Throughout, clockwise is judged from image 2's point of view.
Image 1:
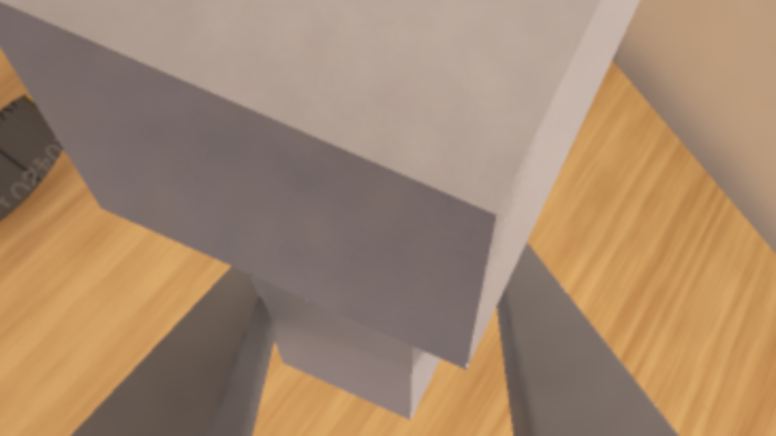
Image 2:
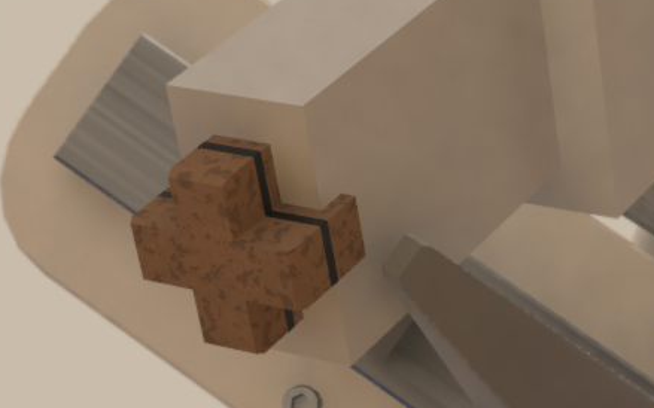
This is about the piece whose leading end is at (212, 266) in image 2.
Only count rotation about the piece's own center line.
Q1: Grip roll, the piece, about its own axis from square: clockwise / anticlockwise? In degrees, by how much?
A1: anticlockwise, 26°
